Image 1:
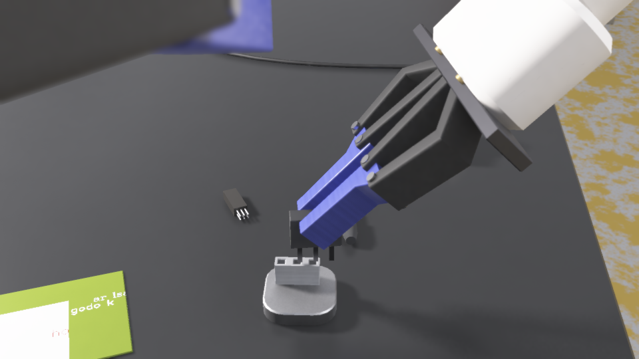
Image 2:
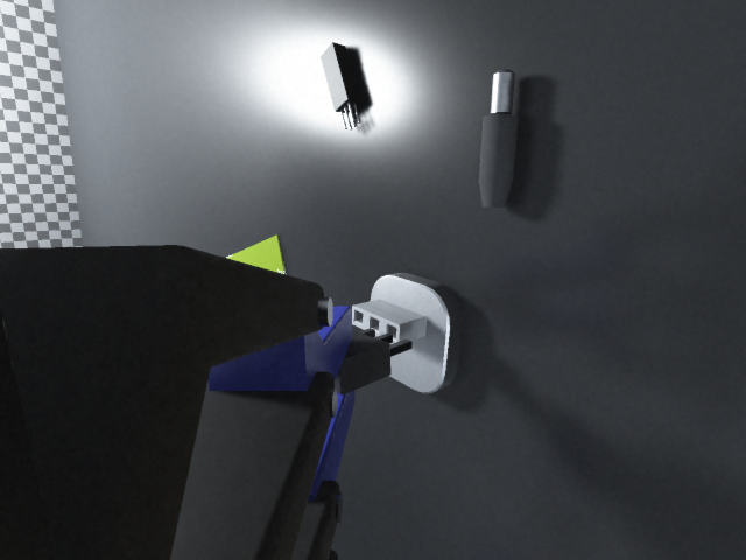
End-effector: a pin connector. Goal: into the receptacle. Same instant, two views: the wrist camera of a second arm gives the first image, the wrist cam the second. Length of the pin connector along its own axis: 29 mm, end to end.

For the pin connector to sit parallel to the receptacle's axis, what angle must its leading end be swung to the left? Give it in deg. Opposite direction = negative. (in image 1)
0

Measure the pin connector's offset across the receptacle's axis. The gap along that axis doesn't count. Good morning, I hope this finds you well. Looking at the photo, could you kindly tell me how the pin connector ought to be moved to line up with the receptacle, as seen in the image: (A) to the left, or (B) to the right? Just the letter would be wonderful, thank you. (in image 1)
A

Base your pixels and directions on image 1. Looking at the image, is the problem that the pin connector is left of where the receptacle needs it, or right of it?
It's right of it.

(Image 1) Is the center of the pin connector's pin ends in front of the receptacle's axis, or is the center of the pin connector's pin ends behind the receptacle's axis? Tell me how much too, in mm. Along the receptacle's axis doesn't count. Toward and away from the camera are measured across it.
1.4 mm in front

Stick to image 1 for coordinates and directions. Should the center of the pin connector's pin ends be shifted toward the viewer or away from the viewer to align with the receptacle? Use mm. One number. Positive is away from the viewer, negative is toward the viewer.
1.4

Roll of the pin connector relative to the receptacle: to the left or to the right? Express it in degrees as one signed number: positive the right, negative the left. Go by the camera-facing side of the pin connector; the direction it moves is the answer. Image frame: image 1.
6
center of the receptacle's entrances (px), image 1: x=297, y=261
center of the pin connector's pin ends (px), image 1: x=315, y=260
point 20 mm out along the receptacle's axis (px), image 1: x=296, y=229
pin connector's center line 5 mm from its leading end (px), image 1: x=315, y=252
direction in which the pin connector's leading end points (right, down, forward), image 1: [0.00, 0.85, 0.53]
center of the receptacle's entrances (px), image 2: x=374, y=324
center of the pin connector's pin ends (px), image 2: x=389, y=337
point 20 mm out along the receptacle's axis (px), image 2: x=323, y=339
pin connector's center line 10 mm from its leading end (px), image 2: x=365, y=346
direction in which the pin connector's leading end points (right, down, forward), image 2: [0.74, -0.16, 0.66]
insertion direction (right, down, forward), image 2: [0.73, -0.15, 0.66]
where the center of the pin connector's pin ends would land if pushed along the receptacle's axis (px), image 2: x=394, y=336
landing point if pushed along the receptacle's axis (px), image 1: x=315, y=263
